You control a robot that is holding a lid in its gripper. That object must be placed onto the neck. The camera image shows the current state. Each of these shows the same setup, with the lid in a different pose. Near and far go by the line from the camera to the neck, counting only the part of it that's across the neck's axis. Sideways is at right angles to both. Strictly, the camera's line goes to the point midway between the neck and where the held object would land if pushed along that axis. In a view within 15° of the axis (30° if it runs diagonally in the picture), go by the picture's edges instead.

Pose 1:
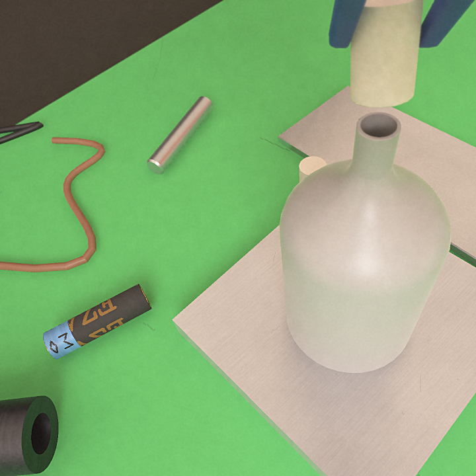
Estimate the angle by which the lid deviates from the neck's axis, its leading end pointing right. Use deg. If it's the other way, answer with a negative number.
6
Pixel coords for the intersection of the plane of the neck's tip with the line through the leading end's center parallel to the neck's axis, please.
(377, 121)

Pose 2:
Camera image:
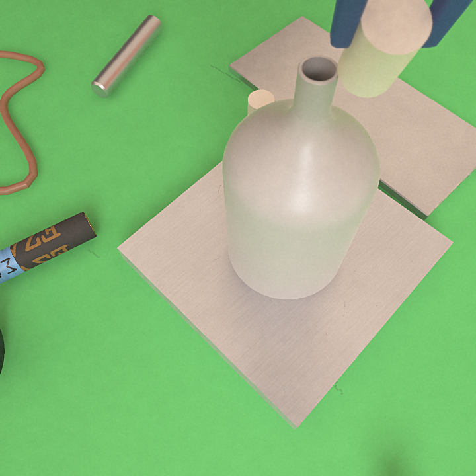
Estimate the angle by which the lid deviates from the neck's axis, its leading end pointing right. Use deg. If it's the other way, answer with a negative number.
-7
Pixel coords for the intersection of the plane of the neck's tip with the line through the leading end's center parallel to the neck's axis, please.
(363, 78)

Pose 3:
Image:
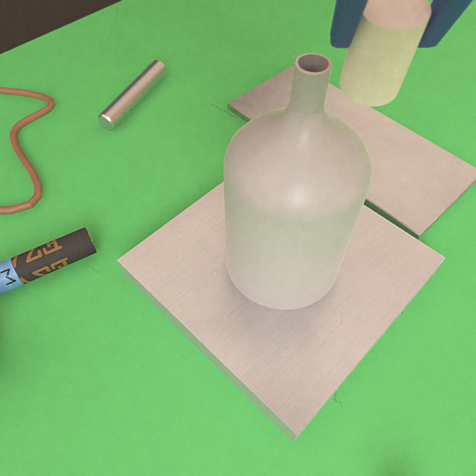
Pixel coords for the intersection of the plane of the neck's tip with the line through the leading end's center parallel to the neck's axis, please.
(361, 110)

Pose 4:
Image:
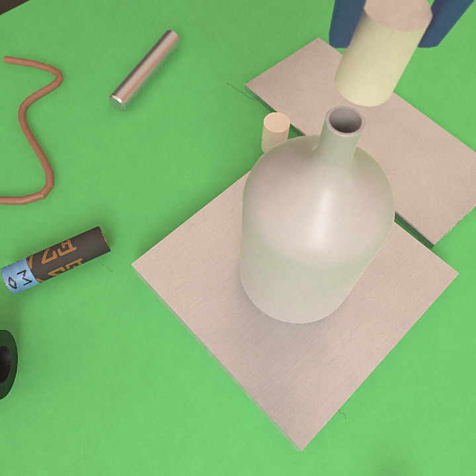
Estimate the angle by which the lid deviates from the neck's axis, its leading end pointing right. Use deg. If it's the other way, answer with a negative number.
-4
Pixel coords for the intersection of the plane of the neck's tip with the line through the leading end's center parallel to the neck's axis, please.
(351, 118)

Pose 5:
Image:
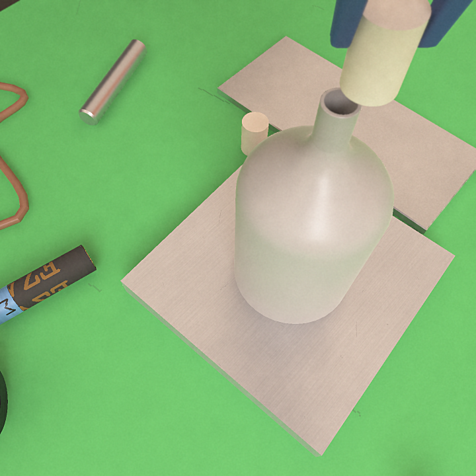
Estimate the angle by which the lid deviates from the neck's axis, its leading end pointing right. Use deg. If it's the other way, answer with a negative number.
1
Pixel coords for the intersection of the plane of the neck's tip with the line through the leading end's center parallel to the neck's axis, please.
(362, 103)

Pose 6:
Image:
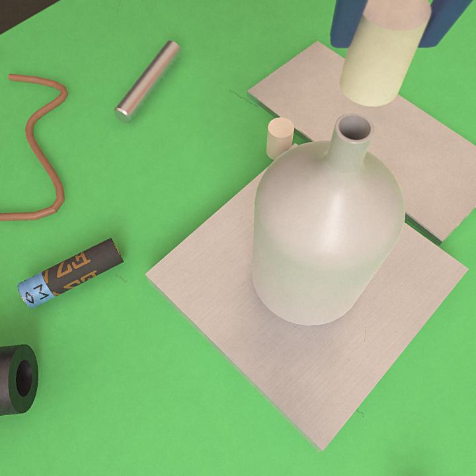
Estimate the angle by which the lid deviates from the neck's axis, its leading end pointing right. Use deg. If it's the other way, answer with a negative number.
0
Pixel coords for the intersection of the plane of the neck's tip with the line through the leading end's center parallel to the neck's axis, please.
(354, 127)

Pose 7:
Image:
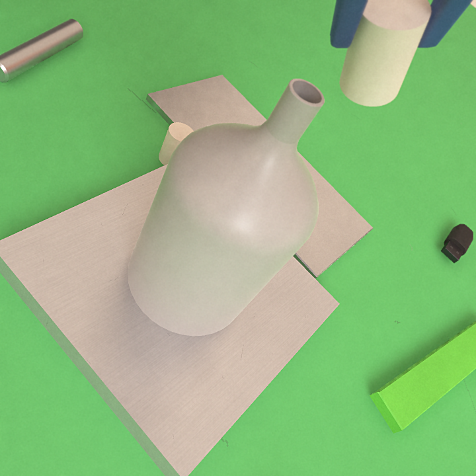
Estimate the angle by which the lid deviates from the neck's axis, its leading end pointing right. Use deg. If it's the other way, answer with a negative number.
16
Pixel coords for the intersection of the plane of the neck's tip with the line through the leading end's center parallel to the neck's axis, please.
(343, 119)

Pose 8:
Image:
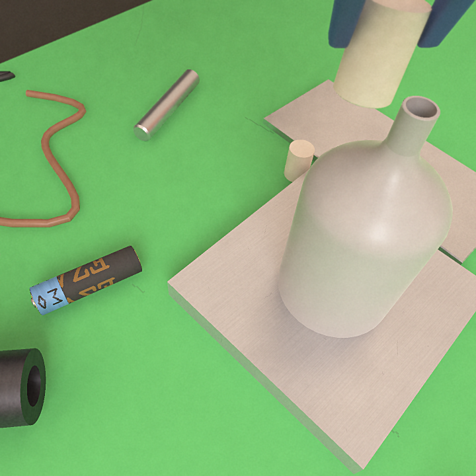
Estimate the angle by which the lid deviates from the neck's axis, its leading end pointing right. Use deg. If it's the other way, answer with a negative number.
0
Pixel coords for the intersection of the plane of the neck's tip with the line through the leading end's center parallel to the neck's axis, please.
(347, 134)
